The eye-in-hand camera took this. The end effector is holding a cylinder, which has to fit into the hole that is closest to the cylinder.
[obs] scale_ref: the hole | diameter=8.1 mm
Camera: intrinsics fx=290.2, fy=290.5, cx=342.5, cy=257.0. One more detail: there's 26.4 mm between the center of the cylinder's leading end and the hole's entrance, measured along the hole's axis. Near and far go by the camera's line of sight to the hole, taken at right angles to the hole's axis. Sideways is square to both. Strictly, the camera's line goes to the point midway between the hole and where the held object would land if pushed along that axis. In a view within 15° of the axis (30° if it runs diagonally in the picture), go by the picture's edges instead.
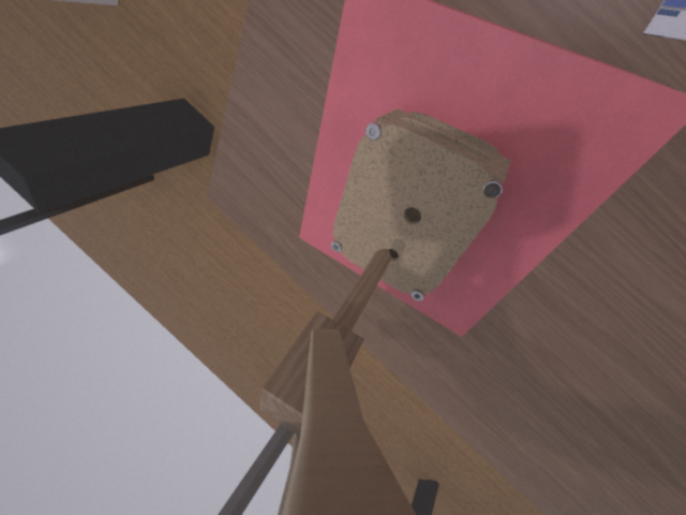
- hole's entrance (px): (412, 215)
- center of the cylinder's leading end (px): (386, 251)
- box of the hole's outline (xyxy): [403, 207, 421, 224]
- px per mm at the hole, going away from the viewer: 2.0
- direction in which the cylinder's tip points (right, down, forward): [0.44, -0.58, 0.69]
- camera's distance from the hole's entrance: 13.0 cm
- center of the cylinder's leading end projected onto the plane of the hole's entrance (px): (409, 220)
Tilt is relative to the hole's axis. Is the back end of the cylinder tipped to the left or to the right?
right
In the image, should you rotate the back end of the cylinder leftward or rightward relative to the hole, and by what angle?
Leftward, 4°
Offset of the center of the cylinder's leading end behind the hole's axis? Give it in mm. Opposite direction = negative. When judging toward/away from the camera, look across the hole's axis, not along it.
2.6
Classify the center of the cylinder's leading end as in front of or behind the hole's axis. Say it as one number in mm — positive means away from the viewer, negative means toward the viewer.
2.6
